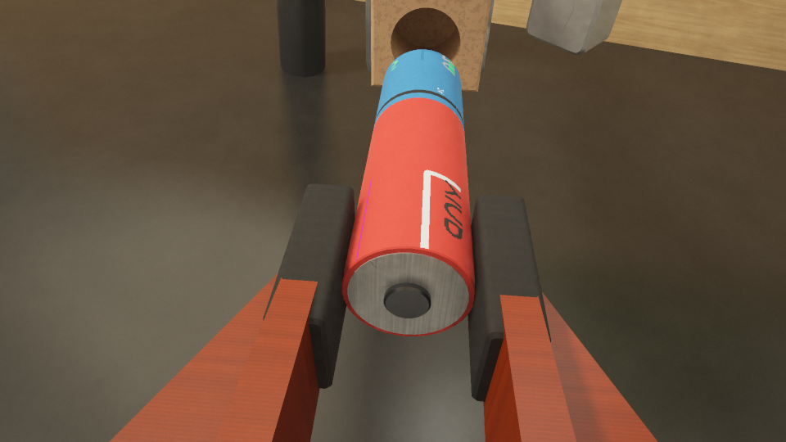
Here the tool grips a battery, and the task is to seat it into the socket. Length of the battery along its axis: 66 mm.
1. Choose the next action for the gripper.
It's lined up and straight, so push it straight in.
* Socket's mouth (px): (425, 44)
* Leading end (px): (421, 86)
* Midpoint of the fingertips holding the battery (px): (412, 225)
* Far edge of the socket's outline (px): (423, 77)
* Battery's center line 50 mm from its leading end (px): (412, 225)
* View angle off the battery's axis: 25°
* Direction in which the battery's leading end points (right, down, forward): [0.07, -0.65, 0.76]
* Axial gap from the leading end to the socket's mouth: 27.6 mm
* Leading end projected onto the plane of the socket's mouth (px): (424, 43)
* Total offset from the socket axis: 0.2 mm
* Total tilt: 0°
